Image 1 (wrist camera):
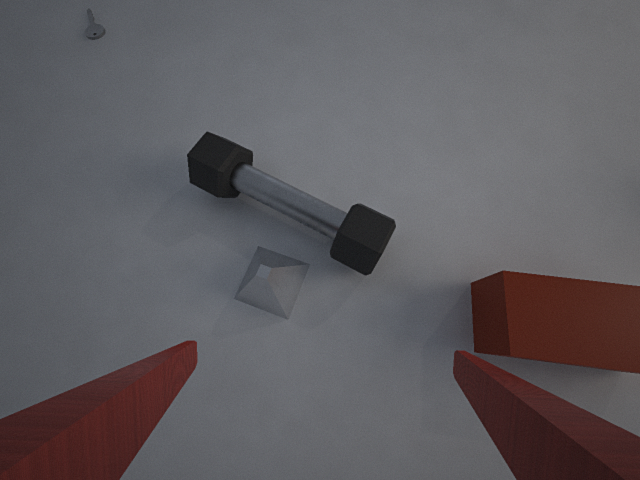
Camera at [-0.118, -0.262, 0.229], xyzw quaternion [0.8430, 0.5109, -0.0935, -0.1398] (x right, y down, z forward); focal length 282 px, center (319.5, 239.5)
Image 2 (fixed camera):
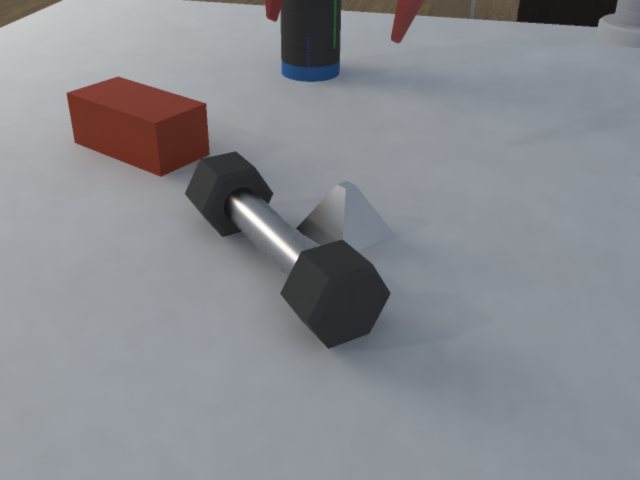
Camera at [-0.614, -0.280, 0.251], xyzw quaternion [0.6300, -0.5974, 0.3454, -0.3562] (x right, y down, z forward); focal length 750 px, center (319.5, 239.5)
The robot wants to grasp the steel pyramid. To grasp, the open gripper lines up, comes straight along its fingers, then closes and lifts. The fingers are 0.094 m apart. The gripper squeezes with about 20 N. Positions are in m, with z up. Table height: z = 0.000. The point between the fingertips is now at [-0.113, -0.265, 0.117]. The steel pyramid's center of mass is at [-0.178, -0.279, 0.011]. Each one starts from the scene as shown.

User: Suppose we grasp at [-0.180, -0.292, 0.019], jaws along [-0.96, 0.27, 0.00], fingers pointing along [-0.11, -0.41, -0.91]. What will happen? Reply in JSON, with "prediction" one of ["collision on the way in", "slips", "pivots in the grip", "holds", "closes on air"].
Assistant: {"prediction": "slips"}

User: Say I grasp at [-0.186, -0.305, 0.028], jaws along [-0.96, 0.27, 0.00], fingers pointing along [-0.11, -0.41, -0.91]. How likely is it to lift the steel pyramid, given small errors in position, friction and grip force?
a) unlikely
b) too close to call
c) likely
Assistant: a

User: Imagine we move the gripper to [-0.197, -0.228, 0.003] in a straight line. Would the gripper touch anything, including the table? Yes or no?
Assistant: Yes
